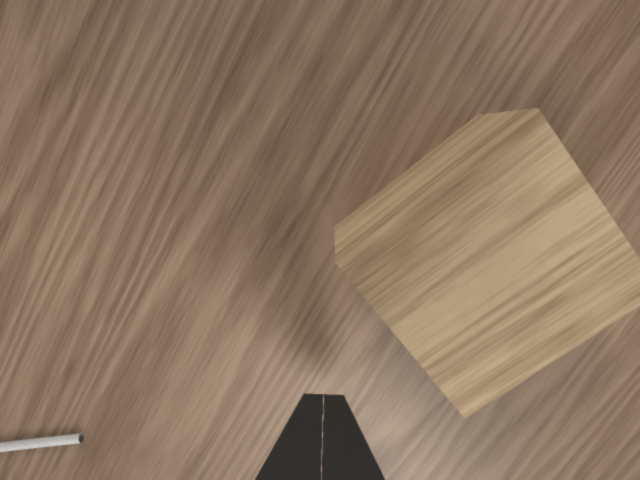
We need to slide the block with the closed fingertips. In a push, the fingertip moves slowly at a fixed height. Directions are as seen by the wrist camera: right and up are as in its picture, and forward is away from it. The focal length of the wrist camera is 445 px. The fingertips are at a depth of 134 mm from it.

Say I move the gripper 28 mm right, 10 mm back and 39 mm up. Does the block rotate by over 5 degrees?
No.

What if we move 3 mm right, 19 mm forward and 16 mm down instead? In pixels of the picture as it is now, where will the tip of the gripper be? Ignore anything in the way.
(331, 438)

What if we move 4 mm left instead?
(309, 413)

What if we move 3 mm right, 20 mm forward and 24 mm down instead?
(331, 462)
